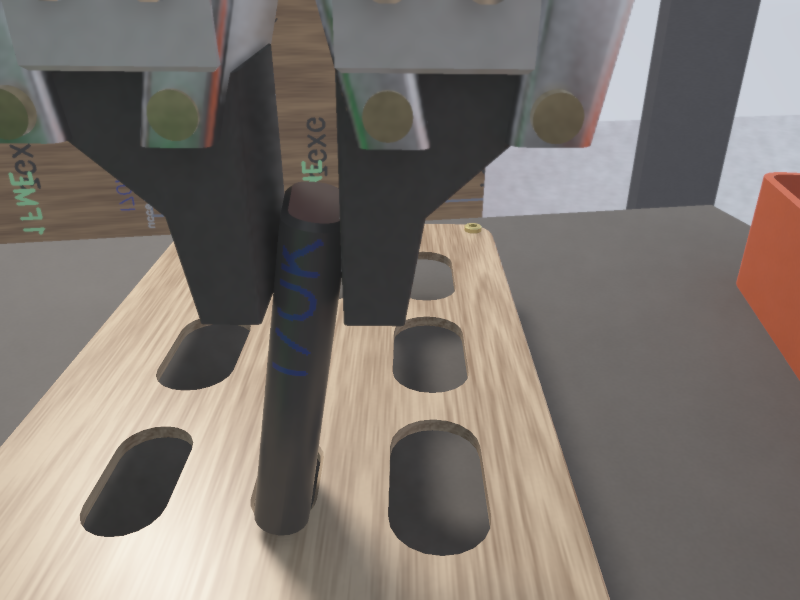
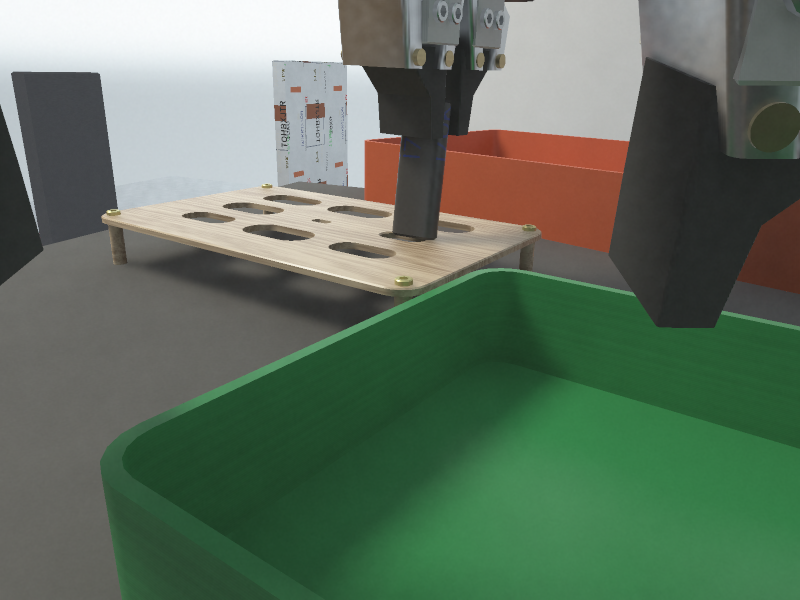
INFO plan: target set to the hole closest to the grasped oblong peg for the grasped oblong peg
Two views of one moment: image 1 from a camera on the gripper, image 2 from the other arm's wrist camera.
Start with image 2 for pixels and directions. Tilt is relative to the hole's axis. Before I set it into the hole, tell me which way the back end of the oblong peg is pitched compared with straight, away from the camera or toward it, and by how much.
Away from the camera by 8°
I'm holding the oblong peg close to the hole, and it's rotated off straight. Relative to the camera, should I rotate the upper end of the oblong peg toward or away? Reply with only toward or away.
toward
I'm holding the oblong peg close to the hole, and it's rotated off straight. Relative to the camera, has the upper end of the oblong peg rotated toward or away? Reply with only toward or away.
away
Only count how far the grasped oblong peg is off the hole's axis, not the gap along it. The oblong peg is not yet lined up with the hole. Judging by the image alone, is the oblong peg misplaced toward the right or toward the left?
Toward the right
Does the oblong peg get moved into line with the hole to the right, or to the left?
left
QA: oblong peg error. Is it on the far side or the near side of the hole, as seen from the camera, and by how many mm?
Near side, 3 mm
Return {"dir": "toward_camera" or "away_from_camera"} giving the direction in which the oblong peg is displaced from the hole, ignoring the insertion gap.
{"dir": "toward_camera"}
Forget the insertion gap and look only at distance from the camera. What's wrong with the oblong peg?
Too close to the camera.
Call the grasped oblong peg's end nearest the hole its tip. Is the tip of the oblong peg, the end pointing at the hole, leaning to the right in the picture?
No
